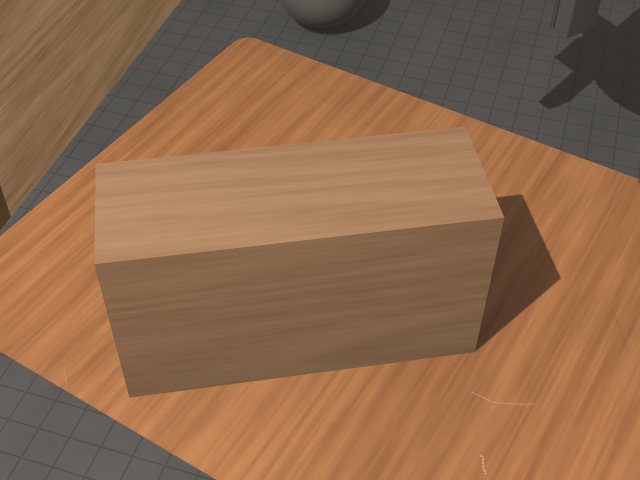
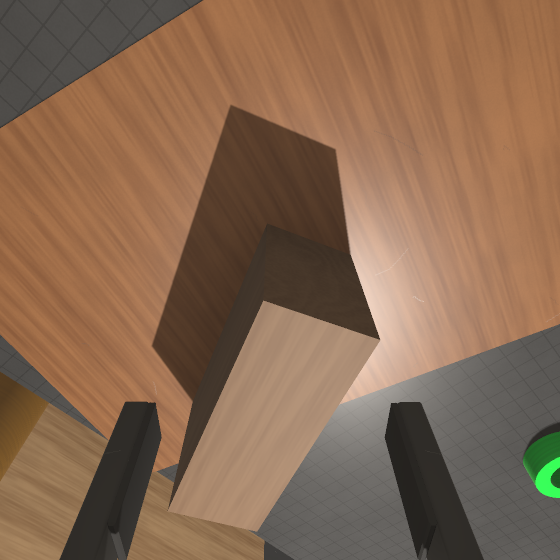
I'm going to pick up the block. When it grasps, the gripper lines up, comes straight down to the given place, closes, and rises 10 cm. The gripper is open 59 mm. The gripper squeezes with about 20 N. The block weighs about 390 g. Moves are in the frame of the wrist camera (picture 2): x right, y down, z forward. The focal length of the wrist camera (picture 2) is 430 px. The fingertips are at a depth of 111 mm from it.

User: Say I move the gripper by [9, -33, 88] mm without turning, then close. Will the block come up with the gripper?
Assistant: No.

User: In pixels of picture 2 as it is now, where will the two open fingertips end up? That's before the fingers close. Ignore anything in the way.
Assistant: [232, 285] and [359, 286]

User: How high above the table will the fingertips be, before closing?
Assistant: 56 mm

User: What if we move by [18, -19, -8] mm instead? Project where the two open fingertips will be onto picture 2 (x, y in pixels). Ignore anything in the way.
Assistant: [223, 349] and [468, 350]

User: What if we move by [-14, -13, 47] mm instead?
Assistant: [155, 341] and [316, 342]
